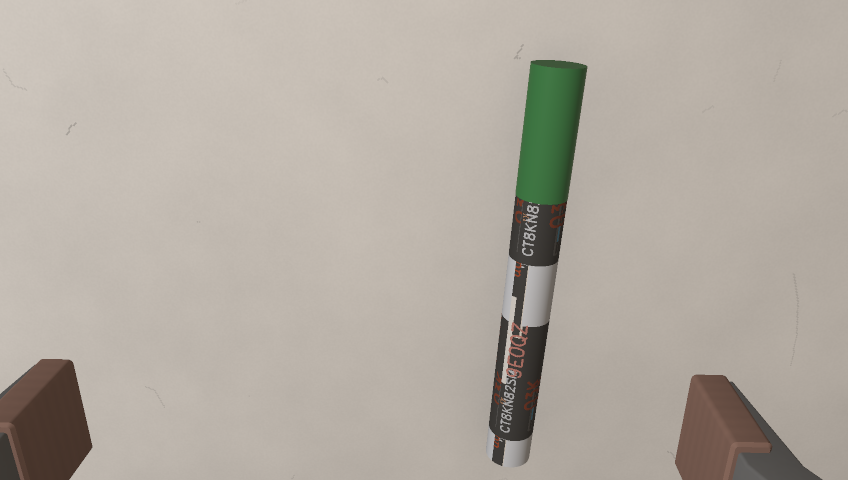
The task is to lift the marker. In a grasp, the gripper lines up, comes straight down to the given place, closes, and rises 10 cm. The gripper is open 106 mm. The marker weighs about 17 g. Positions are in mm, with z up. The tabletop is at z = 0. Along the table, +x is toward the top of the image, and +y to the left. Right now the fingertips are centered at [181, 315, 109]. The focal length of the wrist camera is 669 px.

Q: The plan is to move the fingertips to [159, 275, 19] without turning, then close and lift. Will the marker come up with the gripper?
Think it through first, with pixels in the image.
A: Open fingertips: [364, 290] and [705, 298]
Their height above the table: 19 mm
Way in: clear.
Between the pads: nothing. They close 3 mm short of it.
Answer: No.

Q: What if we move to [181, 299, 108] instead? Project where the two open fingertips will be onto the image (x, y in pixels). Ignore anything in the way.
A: [174, 402] and [769, 417]

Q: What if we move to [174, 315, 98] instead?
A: [118, 401] and [658, 415]
